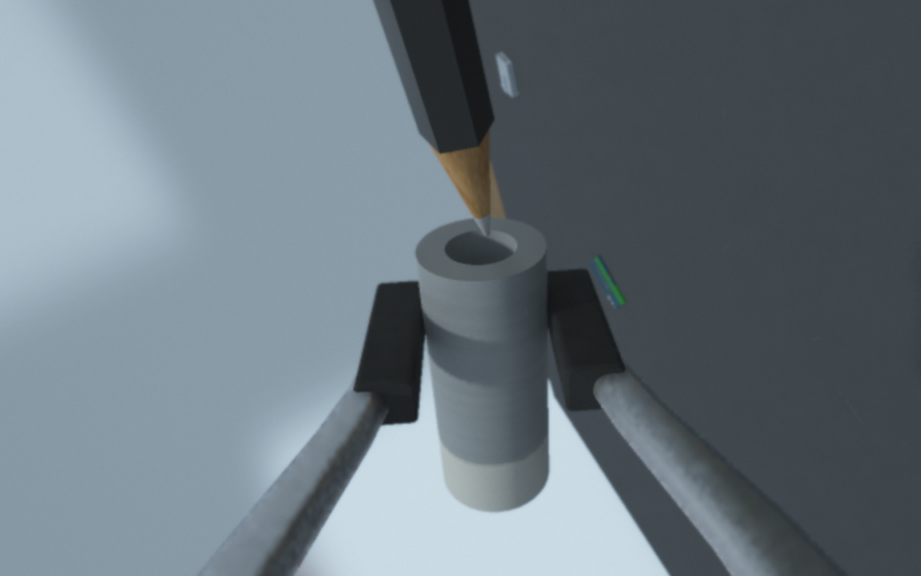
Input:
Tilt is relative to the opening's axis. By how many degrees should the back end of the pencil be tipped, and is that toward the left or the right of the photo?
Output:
8°, toward the right.

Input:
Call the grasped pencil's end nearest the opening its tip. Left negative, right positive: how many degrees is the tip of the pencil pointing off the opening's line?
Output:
8°

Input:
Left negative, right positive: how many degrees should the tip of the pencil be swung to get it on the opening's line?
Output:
-8°

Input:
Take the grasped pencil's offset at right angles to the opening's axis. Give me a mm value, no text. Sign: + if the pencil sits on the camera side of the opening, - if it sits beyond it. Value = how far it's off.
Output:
0.8

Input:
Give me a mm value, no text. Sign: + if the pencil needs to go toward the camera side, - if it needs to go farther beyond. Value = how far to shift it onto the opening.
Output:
-0.8

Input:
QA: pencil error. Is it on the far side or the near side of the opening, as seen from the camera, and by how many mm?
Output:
Near side, 0.8 mm

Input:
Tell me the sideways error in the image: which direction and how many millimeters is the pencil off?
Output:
Right, 1.2 mm

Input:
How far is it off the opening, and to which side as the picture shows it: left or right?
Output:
1.2 mm to the right

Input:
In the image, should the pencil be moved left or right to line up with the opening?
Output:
Left

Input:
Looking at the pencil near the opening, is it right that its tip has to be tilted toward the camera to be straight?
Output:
Yes

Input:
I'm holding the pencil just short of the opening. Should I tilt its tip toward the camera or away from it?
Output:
Toward the camera.
